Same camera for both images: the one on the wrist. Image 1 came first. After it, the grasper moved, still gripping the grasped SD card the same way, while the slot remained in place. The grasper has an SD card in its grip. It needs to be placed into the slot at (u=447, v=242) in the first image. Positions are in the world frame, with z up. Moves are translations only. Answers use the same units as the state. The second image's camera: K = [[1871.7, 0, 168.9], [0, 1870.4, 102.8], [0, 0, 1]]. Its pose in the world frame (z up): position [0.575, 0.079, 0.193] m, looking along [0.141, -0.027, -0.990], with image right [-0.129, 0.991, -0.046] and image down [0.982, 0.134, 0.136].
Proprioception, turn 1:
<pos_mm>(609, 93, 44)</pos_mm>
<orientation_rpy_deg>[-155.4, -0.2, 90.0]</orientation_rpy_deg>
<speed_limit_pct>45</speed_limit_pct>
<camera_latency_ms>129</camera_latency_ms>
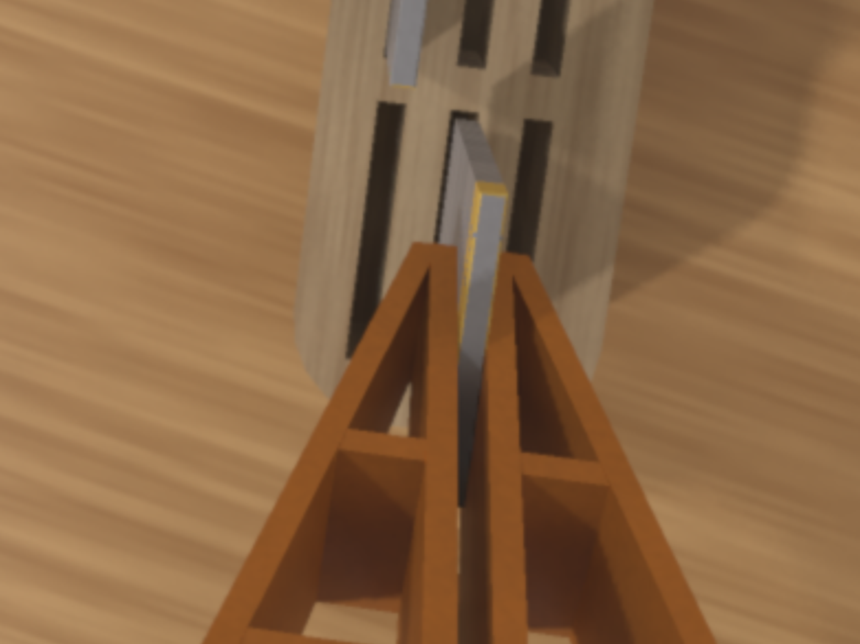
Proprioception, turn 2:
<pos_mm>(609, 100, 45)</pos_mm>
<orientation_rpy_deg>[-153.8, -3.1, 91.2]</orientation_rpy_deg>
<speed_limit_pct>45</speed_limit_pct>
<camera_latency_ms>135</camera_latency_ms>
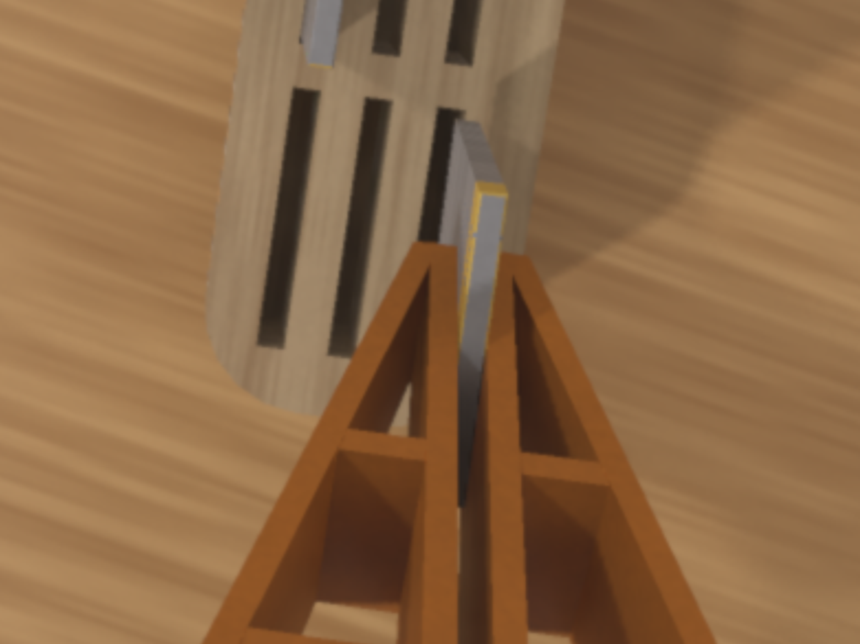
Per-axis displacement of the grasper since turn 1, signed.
(0, 7, 1)

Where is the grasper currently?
(609, 100, 45)

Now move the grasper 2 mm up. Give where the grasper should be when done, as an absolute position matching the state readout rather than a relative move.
(609, 100, 47)
